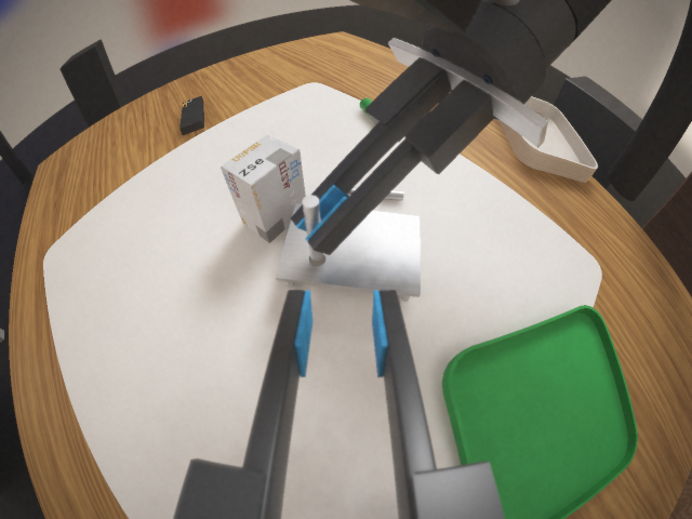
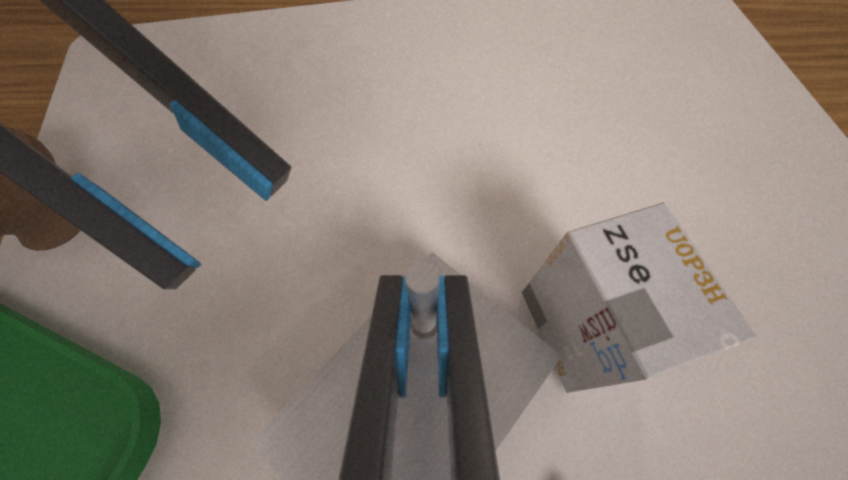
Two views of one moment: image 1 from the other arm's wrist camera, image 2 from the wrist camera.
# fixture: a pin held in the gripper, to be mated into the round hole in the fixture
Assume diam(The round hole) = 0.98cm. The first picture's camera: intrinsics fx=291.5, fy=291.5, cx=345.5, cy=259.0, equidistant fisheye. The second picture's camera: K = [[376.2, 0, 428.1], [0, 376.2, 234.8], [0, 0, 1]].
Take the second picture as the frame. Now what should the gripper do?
It's lined up and straight, so slide it straight in.
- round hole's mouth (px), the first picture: (317, 258)
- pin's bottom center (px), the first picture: (316, 255)
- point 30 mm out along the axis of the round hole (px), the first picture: (313, 228)
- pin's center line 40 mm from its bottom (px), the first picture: (311, 210)
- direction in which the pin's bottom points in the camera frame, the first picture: [-0.02, 0.52, 0.85]
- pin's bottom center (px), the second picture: (424, 321)
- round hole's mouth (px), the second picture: (424, 324)
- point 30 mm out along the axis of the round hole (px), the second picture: (423, 300)
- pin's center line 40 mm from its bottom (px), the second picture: (422, 285)
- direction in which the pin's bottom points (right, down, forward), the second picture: [0.00, 0.43, 0.90]
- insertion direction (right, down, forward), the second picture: [0.00, 0.43, 0.90]
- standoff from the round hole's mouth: 3.9 mm
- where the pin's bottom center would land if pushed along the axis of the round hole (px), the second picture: (424, 323)
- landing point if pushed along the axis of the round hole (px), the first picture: (317, 258)
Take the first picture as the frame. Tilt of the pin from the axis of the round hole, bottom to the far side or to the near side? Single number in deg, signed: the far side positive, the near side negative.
0
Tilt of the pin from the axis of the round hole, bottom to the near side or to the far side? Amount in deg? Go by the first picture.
0°
